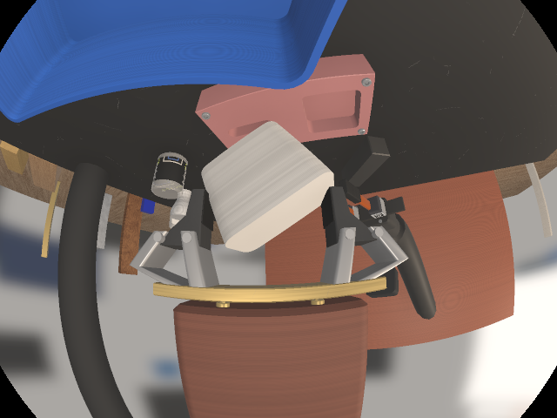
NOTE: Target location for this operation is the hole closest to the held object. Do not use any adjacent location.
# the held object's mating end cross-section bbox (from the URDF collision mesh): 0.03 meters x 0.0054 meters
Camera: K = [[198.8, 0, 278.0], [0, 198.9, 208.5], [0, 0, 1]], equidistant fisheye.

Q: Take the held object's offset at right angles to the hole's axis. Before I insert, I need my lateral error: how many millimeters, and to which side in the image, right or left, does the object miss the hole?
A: 7.6 mm, left

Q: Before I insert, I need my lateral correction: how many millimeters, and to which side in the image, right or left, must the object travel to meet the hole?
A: 7.6 mm, right

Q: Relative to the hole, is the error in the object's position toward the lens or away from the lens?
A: Toward the lens

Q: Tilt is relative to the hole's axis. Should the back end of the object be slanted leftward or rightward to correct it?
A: It should be slanted leftward.

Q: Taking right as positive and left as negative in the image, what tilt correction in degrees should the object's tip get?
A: 26°

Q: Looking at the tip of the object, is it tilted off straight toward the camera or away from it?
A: Away

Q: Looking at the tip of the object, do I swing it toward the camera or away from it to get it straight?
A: Toward

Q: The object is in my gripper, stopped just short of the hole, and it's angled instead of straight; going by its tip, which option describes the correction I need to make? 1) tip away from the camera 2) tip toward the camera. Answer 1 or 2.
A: 2

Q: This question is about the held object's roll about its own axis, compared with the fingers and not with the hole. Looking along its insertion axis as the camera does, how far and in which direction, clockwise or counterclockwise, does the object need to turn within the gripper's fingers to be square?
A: It needs to turn 20° clockwise in the fingers.

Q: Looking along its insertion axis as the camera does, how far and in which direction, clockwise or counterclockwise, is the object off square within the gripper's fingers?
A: It's 20° counterclockwise off square in the fingers.
